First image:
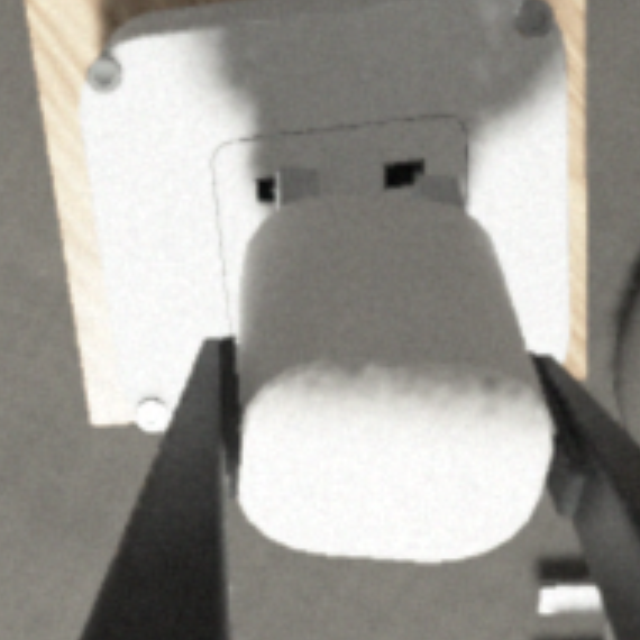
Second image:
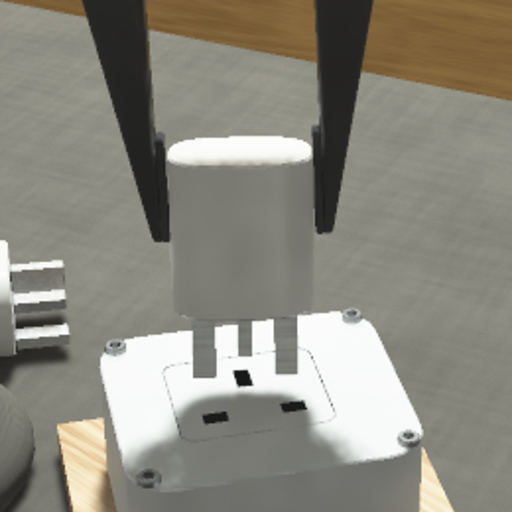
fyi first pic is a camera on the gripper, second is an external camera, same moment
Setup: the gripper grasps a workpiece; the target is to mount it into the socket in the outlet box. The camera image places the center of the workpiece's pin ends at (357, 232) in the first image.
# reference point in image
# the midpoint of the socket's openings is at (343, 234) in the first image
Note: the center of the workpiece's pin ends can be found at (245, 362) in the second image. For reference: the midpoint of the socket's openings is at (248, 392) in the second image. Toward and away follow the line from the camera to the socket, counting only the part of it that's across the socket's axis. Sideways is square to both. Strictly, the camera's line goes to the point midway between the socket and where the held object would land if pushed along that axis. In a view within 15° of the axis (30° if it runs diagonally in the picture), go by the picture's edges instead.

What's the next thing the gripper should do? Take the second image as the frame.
Tilt the workpiece's back end 13° toward the camera, pivoting on its tip. Twist it 10° counterclockwise, as seen from its back end. Shift the workpiece 0.6 mm right and 4.1 mm away from the camera. Then push it straight in.
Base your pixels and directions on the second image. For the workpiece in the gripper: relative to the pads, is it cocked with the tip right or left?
left
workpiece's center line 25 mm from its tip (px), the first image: (368, 315)
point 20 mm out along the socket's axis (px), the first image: (354, 268)
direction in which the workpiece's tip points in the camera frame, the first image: [0.09, -0.58, 0.81]
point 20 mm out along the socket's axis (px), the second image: (246, 333)
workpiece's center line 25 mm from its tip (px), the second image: (243, 276)
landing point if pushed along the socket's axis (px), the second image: (246, 401)
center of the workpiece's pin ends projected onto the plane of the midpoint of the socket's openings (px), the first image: (349, 212)
